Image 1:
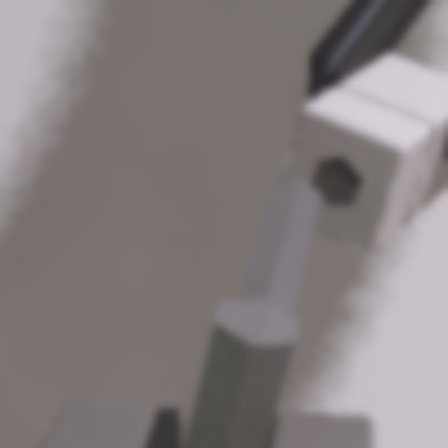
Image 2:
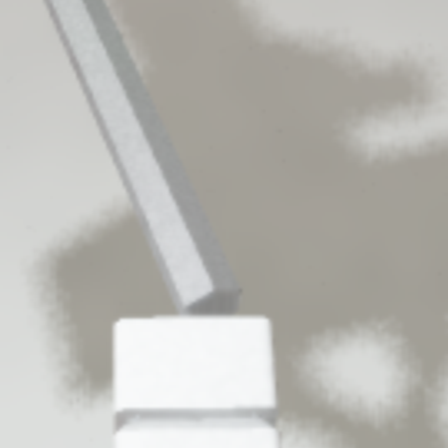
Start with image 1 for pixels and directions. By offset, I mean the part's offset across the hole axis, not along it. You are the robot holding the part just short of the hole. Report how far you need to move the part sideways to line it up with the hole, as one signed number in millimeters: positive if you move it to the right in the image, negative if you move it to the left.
+2.3 mm
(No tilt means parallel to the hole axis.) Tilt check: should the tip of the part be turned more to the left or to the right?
right
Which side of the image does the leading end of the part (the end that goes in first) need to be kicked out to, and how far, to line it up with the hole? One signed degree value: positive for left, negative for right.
-18°
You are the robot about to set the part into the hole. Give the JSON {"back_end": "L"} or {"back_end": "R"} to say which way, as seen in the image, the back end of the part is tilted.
{"back_end": "R"}
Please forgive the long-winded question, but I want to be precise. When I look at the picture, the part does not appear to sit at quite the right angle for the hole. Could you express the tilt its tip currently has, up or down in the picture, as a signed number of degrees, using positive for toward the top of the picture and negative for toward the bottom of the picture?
+6°
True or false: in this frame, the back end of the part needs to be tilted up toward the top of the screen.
True
